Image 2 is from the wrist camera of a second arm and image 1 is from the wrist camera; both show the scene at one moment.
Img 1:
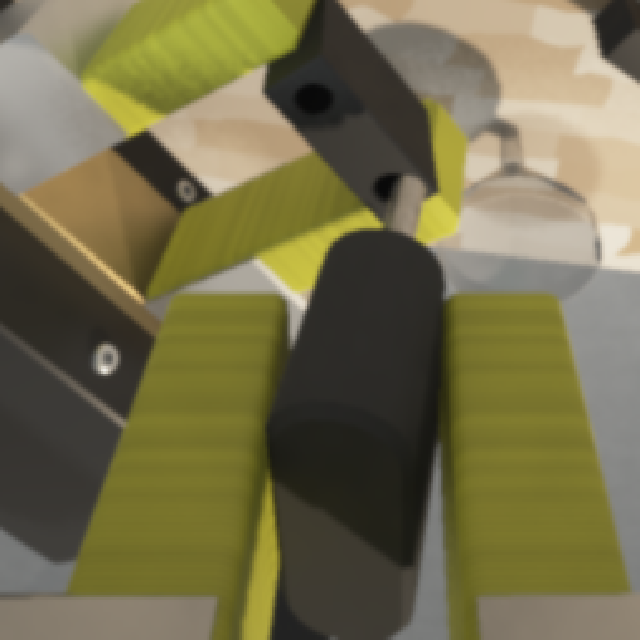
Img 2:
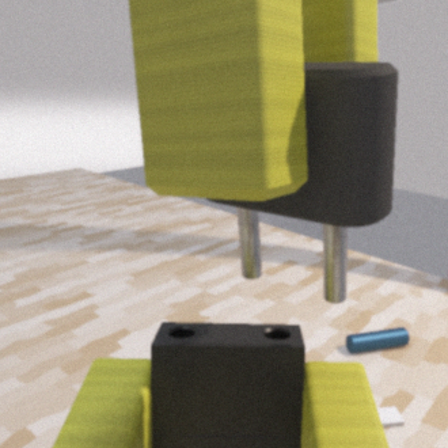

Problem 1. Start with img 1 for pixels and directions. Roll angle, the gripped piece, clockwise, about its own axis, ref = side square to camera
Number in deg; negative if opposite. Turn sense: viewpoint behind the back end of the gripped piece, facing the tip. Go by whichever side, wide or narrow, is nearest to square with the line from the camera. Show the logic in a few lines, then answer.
Across its tip, its midline runs from [395, 238] to [424, 241]
Square to the camera, that would run from [395, 236] to [424, 243]
So it's rolled about 10° counterclockwise
Final answer: -10
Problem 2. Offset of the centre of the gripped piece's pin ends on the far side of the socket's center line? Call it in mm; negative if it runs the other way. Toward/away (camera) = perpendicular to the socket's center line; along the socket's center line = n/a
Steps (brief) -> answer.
Img 1: tip at [410, 239], socket at [353, 146]
Img 2: tip at [291, 287], socket at [229, 332]
Let g be the gap along the axis, d the offset away from img 1's camera, and s the offset to the right in img 1
s ≈ 7.3 mm
In img 1 it looks 13.0 mm out along the axis: 0.57 g + 0.82 d - 0.04 s = 13.0
In img 2 it looks 8.8 mm out along the axis: 0.91 g - 0.24 d + 0.34 s = 8.8
Solving: g = 9.5 mm, d = 9.6 mm
Final answer: 9.6
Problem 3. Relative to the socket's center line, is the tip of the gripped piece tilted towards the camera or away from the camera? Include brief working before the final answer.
If it were straight, the gripped piece would be seen about 41° from end-on
It's seen about 44° from end-on
Its back end leans 44 - 41 = 3° away from the camera, so its tip points towards the camera
Final answer: towards
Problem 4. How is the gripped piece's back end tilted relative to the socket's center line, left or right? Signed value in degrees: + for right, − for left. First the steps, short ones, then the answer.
Tip at [410, 239]
30 mm back along its center line: [366, 428]
If it were straight, that would be at [425, 423]
The difference has a component of 59.4 px left
At about 9.16 px/mm, that's 59.4 / 9.16 = 6.5 mm
Its back end leans asin(6.5 / 30) = 13° that way, so its tip points right
Final answer: -13
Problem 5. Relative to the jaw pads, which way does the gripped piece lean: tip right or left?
right
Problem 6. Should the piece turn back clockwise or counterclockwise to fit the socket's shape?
counterclockwise
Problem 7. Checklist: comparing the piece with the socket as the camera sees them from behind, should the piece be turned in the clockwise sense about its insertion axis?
No
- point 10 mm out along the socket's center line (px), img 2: [230, 284]
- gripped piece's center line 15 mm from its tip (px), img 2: [288, 217]
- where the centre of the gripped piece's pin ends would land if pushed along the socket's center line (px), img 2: [289, 332]
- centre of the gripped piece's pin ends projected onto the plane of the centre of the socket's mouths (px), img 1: [406, 197]
